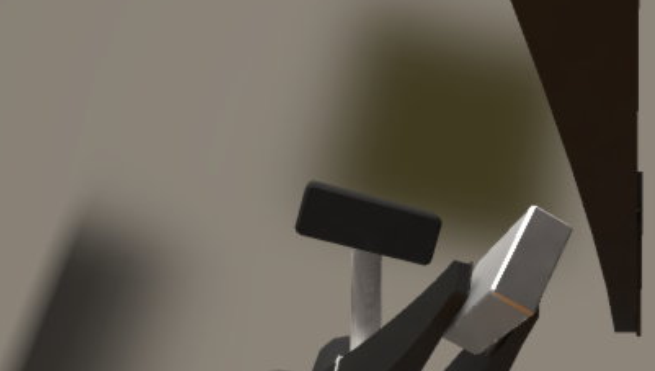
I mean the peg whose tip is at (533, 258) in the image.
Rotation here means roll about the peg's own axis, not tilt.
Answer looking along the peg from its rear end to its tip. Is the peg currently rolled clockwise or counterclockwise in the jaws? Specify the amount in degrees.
counterclockwise, 16°
